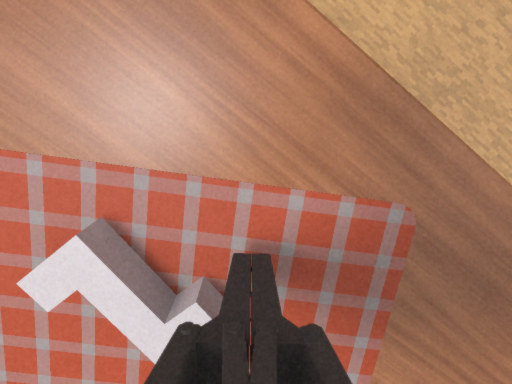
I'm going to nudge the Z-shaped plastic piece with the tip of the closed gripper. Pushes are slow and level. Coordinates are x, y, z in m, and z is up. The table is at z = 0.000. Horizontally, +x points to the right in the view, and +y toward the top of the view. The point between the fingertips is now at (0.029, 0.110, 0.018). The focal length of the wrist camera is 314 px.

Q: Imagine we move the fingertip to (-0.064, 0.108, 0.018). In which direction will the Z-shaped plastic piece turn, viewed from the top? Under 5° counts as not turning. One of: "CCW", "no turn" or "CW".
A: CCW

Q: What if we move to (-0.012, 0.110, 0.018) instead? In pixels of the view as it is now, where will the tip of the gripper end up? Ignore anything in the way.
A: (169, 274)

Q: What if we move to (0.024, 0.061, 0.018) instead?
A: (242, 352)

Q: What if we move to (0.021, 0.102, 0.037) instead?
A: (232, 309)

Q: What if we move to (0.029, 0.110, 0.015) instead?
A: (251, 271)

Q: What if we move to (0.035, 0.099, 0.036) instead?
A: (263, 314)
